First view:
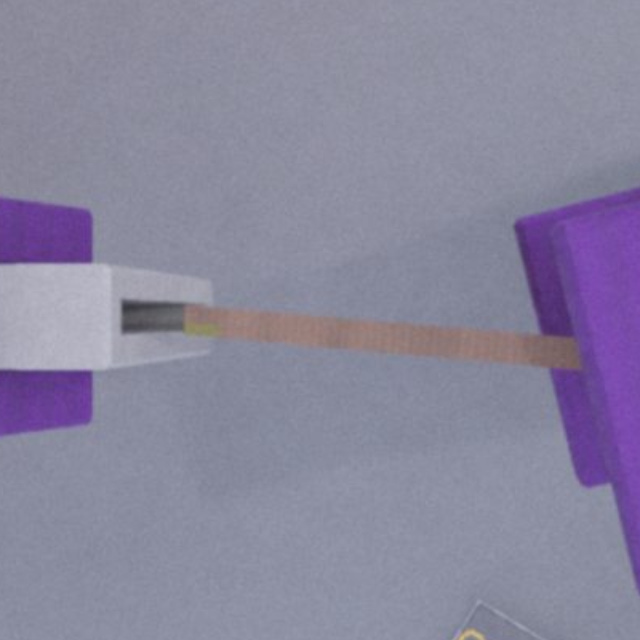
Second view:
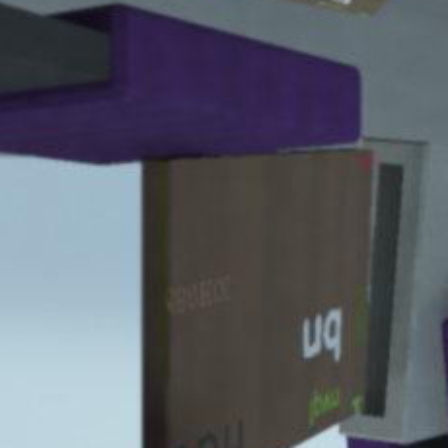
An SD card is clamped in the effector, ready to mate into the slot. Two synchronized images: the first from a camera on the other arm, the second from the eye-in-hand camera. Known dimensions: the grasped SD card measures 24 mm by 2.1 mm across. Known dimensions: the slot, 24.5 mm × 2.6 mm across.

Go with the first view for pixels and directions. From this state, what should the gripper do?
Tilt the SD card's tail end 4.7 deg up in the image and 7.2 deg away from the camera, pivoting on its leading end. Move the SD card 1 mm toward the camera. Then slide it straight in.
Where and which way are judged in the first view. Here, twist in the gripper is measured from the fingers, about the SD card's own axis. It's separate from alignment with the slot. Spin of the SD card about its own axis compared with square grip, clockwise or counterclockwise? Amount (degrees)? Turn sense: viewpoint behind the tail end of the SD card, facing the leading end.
Clockwise, 6.8 deg
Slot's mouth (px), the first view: x=170, y=316
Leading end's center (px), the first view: x=239, y=322
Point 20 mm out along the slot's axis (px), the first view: x=413, y=316
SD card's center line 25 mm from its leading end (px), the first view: x=543, y=349
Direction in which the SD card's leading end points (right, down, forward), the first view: [-0.98, -0.08, 0.20]
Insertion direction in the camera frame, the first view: [-1.00, 0.00, 0.07]
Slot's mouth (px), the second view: x=381, y=290
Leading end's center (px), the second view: x=358, y=281
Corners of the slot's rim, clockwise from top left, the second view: x=379, y=161, x=404, y=163, x=384, y=417, x=360, y=414
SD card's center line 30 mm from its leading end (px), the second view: x=171, y=335
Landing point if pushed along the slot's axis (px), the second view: x=387, y=281
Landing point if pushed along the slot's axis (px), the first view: x=173, y=322
